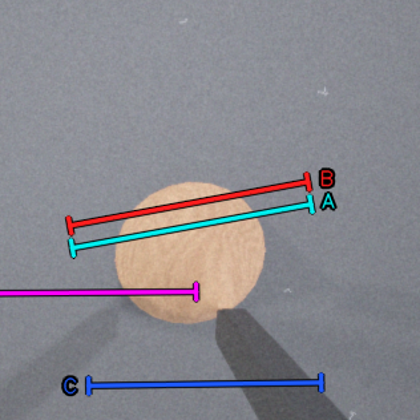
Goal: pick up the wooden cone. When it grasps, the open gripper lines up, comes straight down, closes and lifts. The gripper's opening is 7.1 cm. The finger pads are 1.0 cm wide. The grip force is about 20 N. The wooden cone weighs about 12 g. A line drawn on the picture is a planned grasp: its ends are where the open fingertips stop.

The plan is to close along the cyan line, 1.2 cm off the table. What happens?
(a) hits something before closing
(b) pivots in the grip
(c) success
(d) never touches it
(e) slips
e
